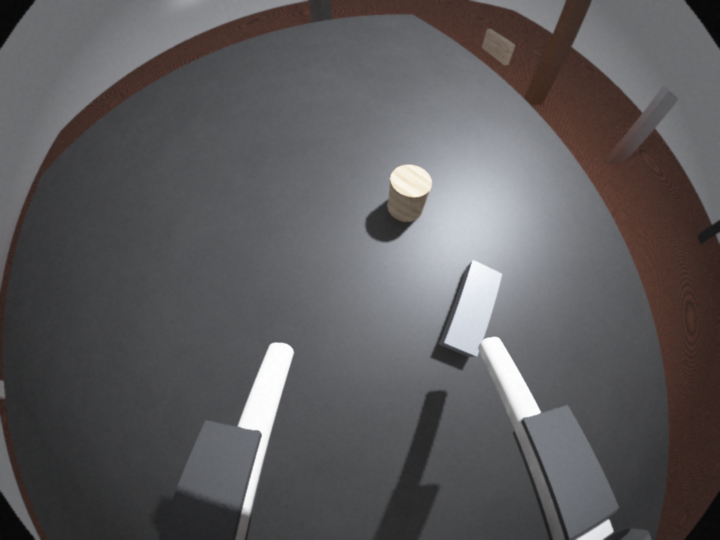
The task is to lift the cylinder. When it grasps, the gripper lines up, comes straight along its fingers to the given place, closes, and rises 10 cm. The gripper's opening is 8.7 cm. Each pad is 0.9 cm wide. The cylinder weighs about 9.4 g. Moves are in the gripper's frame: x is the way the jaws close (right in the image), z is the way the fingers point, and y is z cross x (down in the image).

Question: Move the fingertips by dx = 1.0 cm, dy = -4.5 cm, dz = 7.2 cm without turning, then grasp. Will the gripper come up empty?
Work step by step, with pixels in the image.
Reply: Open fingertips: (326, 214) and (461, 214)
Their height above the table: 1.8 cm
Way in: clear.
Between the pads: nothing. They close 0.1 cm short of it.
Answer: Yes
